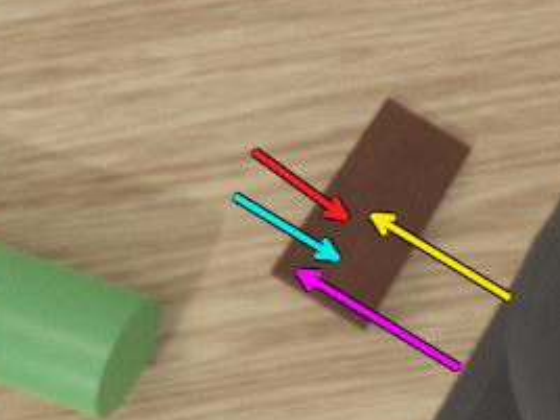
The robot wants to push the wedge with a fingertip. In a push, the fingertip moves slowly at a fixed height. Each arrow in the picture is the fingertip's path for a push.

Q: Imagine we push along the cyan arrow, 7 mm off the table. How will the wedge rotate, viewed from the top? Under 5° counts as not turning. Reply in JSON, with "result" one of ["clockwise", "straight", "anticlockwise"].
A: {"result": "anticlockwise"}
